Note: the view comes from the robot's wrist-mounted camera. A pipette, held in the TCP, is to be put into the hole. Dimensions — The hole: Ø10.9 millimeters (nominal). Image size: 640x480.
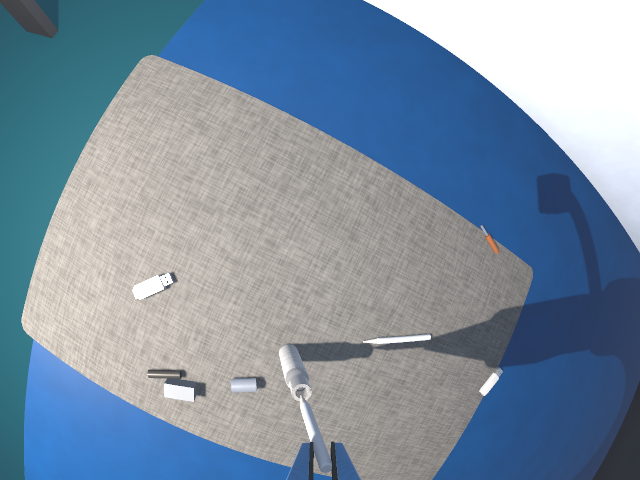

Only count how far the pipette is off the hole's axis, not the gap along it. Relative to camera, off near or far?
Near
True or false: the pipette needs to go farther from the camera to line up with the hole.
True
